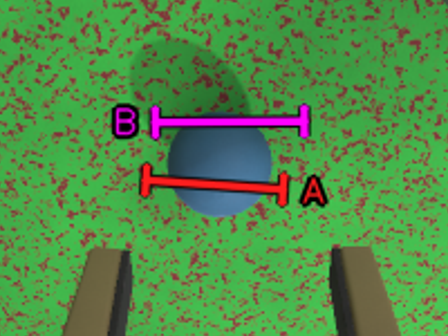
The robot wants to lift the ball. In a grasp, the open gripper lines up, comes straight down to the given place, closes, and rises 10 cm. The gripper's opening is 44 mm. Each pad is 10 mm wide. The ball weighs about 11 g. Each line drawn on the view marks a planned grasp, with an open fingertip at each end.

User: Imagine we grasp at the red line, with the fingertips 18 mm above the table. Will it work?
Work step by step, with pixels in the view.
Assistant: Open fingertips: (145, 180) and (283, 189)
Way in: clear.
The fingers overlap it by 15 mm from their tips.
Width at the pads: 31 mm
Once gripped, the pads press on it about 15° from head-on.
Weight: about 11 g
Center of mass: (219, 164), 7 mm horizontally from the middle of where it's gripped
The pads can hold that.
Answer: Yes.
